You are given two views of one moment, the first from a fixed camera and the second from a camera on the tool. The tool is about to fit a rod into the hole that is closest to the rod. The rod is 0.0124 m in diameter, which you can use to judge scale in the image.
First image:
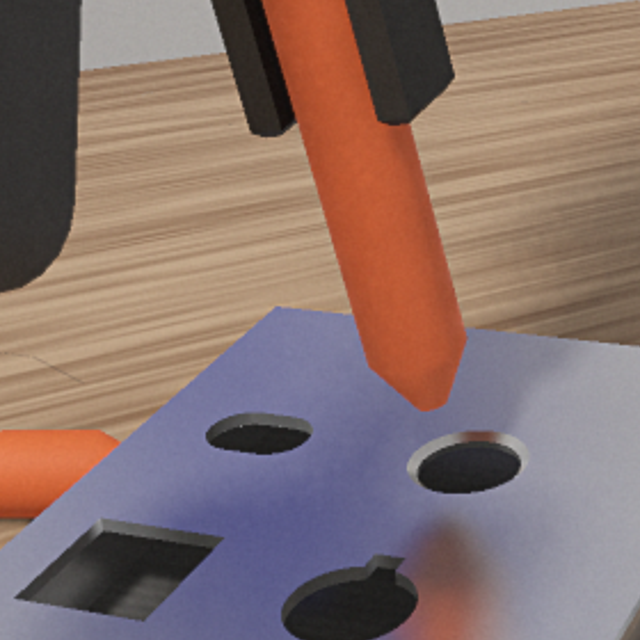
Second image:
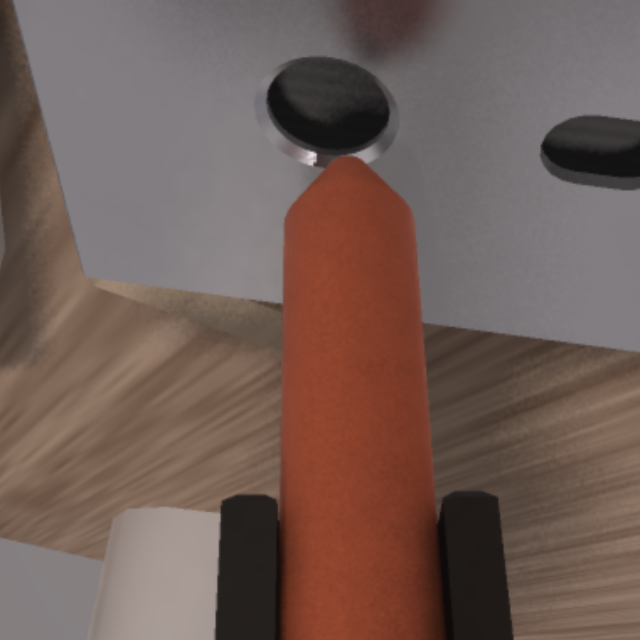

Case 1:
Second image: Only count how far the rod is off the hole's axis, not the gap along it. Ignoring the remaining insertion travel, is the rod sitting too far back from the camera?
No.
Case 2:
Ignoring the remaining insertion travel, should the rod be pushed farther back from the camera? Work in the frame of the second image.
Yes.
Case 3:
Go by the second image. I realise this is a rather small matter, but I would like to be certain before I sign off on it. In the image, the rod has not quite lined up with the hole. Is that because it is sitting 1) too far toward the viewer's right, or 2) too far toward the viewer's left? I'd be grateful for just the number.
1
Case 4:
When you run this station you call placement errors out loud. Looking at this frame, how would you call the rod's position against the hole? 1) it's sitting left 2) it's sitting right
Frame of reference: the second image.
2
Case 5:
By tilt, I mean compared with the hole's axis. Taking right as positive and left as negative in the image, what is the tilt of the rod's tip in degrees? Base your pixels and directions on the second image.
-8°
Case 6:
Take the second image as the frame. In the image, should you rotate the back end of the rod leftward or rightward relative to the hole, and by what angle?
Leftward, 8°
